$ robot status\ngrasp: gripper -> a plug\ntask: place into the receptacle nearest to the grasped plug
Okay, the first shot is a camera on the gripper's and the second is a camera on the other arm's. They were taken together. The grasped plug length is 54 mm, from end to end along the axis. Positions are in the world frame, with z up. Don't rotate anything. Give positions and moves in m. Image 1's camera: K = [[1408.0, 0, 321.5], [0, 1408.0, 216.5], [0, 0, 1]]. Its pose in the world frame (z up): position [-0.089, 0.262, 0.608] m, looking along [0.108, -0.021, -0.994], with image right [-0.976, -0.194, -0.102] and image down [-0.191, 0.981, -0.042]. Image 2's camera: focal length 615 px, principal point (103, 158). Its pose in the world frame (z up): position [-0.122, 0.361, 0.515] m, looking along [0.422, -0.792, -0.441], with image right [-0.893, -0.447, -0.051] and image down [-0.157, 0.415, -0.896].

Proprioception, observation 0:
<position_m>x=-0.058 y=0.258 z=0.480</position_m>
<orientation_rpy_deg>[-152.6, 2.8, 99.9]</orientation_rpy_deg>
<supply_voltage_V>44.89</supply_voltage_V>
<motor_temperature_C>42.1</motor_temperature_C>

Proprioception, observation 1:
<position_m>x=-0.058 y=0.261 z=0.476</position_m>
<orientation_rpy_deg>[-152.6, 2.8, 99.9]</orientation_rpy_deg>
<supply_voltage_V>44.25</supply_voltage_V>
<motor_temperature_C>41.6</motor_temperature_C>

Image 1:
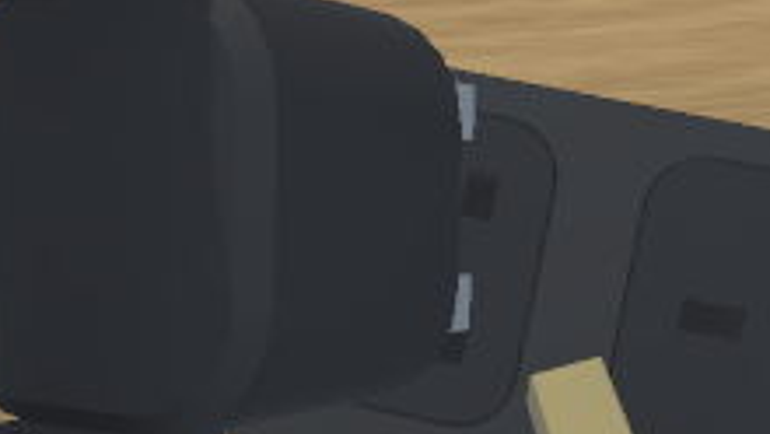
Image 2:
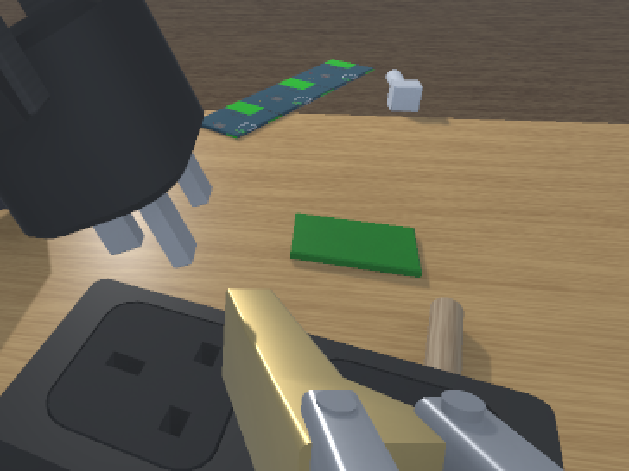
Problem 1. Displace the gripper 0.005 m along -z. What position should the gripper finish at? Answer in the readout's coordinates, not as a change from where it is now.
x=-0.058 y=0.261 z=0.471

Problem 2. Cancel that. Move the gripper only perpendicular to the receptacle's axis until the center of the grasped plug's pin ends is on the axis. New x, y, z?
x=-0.059 y=0.266 z=0.476
